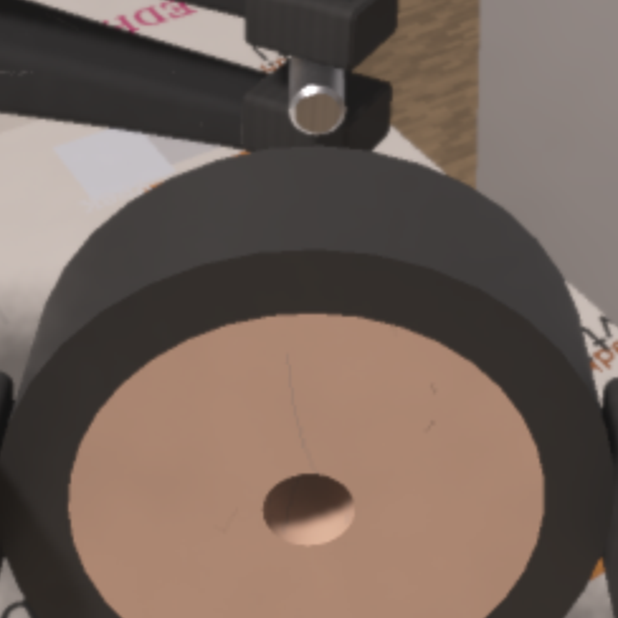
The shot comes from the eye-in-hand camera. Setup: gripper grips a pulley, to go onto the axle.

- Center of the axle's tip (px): [317, 113]
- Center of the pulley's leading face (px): [312, 380]
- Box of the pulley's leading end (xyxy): [34, 142, 585, 587]
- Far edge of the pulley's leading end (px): [314, 588]
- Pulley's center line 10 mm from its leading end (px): [310, 465]
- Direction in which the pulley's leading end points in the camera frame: [-0.06, -0.39, 0.92]
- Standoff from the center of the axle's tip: 51.7 mm
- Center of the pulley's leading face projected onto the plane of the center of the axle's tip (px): [311, 86]
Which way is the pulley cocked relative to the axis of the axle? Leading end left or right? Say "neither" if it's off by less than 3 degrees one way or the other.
neither
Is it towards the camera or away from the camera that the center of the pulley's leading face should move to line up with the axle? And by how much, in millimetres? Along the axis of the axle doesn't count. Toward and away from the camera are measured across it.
Away, 3.5 mm
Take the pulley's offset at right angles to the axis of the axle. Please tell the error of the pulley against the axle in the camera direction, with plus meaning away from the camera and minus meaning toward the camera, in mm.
-3.5 mm
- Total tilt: 1 degree
